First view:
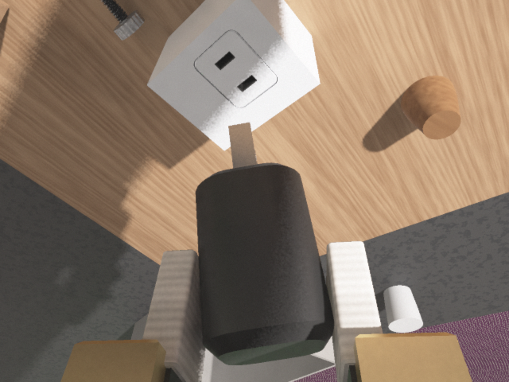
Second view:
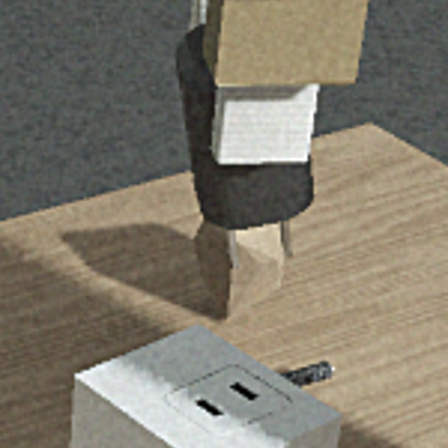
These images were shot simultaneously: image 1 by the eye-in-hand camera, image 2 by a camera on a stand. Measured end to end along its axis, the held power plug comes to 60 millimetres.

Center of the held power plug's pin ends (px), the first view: [242, 138]
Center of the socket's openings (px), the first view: [236, 72]
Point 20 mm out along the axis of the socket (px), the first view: [232, 100]
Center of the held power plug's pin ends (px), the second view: [260, 256]
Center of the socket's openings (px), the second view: [226, 399]
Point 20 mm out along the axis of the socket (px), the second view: [234, 335]
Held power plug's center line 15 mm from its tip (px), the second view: [255, 207]
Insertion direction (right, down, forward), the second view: [0.00, 0.83, 0.56]
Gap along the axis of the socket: 46.3 mm
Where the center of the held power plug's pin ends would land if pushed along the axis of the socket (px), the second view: [240, 411]
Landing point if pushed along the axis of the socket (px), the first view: [248, 64]
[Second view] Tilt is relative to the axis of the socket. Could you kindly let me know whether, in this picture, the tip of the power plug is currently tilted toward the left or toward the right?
The tip is tilted toward the right.
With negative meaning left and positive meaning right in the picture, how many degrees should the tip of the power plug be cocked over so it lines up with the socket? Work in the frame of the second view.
-11°
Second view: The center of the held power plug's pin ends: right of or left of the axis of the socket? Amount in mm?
Right, 3.8 mm
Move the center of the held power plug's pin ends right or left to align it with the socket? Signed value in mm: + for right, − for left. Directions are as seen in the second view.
-3.8
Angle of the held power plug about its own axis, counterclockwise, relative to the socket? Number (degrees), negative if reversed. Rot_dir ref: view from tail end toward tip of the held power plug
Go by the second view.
-34
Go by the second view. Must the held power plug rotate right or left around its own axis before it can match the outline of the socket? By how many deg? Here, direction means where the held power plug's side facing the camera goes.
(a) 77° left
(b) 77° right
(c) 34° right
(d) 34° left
c
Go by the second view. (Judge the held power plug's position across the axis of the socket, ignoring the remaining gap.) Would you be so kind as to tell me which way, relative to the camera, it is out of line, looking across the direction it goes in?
Toward the camera
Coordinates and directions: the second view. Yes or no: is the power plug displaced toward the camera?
Yes
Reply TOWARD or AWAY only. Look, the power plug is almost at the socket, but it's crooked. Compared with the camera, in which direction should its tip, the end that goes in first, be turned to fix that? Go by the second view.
TOWARD
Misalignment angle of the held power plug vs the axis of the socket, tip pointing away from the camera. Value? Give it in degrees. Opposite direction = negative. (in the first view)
-11
